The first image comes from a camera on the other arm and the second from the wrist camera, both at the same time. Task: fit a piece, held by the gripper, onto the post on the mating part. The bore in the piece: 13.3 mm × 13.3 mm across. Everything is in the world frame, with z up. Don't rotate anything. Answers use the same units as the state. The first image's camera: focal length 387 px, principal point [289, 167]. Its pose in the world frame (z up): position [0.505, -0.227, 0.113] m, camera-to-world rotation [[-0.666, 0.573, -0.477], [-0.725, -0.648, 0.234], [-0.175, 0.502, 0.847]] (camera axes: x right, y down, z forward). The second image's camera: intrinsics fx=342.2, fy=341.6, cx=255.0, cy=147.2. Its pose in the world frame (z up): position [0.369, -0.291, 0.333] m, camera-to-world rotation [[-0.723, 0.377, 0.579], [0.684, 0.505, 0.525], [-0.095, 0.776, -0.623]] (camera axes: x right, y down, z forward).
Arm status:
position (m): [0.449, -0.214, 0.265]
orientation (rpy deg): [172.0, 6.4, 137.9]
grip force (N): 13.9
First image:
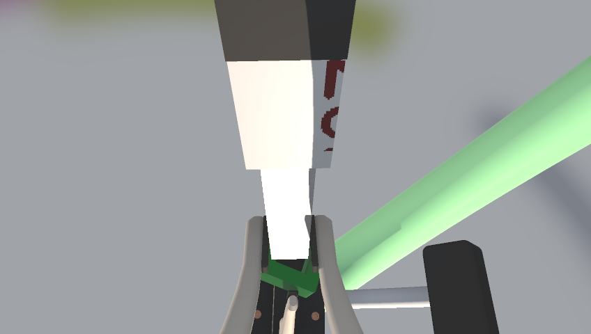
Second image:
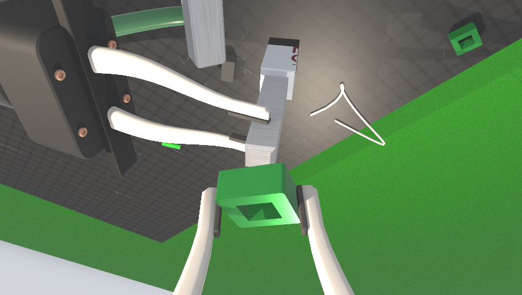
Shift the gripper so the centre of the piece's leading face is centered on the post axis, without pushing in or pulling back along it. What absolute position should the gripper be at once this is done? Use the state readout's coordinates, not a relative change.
[0.453, -0.214, 0.265]
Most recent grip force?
13.9 N
